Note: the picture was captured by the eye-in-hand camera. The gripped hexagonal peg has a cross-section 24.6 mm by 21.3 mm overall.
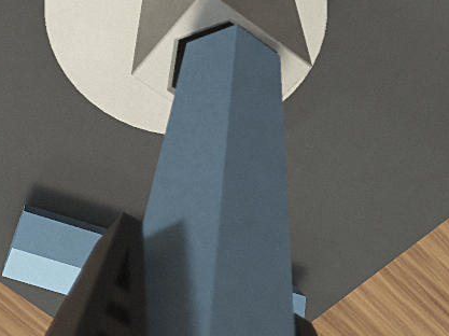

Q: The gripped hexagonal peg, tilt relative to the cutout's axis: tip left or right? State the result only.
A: right
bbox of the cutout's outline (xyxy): [172, 25, 271, 115]
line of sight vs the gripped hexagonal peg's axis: 24°
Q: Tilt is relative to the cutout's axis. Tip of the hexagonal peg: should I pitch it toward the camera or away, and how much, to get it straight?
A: Toward, 7°
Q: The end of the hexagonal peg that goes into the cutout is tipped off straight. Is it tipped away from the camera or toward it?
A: away
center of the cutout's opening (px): (221, 71)
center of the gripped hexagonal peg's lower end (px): (230, 74)
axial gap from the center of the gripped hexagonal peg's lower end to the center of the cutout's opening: 2 mm
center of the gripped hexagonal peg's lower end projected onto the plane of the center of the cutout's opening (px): (229, 70)
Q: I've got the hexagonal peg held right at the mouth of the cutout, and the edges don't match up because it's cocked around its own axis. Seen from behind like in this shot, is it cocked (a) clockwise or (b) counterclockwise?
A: b
